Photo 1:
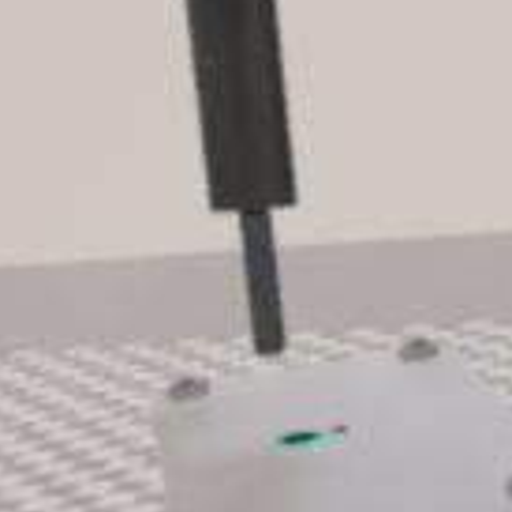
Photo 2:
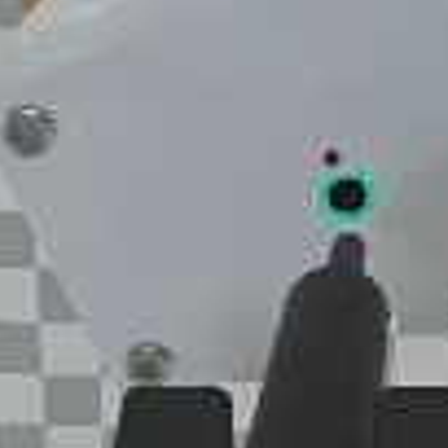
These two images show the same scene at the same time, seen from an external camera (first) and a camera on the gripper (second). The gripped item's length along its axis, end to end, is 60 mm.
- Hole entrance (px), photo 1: (298,438)
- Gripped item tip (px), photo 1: (270,354)
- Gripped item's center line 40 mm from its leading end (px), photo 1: (233,20)
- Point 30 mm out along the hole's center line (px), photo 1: (259,201)
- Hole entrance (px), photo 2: (347,195)
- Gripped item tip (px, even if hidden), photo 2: (349,246)
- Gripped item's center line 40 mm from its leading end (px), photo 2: (316,424)
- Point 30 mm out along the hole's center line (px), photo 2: (356,306)
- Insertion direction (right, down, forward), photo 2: [0.00, -0.42, 0.91]
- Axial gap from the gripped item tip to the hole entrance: 11.0 mm
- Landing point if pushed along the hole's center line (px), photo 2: (346,210)
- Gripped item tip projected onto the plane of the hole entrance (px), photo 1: (285,438)
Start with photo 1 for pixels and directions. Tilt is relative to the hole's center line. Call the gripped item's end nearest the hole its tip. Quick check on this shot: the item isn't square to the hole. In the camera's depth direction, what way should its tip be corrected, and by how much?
Away from the camera, 5°
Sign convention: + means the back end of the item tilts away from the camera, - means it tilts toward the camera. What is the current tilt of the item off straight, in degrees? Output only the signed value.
+5
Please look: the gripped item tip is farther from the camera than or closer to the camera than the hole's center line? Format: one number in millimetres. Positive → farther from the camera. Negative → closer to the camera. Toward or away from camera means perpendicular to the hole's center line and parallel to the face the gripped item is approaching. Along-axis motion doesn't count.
0.7
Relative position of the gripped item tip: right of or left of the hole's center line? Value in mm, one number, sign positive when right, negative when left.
-1.7
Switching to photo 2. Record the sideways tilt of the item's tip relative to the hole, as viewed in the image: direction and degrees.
Right, 6°
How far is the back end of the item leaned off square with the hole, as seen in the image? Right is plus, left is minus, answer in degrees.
-6°
